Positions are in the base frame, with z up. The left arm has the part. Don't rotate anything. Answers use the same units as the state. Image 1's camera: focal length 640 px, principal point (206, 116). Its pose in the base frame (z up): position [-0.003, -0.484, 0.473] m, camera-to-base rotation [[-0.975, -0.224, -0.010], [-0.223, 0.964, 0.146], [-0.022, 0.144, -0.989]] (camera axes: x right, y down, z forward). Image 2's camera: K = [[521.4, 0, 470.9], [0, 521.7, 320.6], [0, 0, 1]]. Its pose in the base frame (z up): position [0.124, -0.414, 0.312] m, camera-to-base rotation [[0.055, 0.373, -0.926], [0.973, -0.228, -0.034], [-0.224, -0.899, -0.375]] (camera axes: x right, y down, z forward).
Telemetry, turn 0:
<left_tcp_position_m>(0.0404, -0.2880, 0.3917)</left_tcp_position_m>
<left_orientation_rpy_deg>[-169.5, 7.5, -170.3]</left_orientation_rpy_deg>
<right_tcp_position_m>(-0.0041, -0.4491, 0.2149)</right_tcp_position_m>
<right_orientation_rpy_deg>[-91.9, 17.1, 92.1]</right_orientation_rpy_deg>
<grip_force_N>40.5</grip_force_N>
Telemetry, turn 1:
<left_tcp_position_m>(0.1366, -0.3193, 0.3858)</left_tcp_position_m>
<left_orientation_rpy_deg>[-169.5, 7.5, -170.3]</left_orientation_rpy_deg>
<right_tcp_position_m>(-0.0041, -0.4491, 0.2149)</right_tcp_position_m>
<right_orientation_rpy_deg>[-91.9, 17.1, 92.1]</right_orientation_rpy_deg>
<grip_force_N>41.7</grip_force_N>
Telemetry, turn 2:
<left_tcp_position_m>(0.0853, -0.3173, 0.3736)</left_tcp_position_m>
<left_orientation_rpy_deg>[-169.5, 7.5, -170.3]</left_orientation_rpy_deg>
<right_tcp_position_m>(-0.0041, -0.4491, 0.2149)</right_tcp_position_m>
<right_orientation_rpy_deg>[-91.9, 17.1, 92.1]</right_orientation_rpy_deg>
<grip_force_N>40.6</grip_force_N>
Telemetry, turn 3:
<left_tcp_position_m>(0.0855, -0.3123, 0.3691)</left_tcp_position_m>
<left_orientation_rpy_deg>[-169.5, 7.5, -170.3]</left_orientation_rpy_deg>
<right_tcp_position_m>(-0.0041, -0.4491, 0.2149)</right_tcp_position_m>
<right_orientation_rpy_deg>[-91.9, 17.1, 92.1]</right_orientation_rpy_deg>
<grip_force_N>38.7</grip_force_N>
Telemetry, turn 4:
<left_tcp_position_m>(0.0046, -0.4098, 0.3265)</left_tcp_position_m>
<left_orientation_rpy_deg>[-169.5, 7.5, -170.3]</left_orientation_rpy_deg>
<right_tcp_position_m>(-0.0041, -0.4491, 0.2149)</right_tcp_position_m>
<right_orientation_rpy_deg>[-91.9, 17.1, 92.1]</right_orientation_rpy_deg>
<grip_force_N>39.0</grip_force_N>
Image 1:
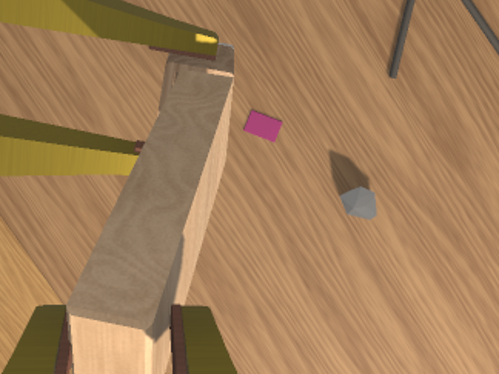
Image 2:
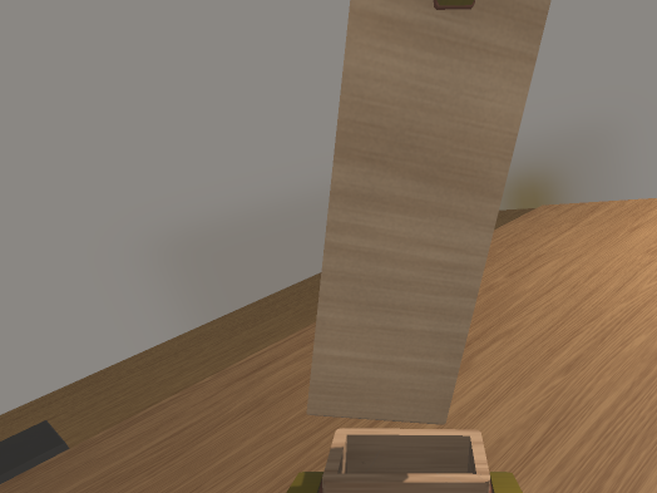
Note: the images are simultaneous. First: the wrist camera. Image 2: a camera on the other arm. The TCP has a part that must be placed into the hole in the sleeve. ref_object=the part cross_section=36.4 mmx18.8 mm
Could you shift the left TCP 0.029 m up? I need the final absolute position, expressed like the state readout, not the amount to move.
(0.0046, -0.4098, 0.3555)
